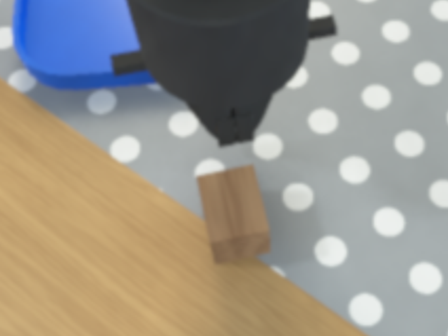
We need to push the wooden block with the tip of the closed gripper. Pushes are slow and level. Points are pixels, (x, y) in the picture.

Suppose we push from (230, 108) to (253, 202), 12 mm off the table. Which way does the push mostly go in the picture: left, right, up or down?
down

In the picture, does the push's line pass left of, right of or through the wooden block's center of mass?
Right of it

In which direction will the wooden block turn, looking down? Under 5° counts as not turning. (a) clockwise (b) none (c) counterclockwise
a
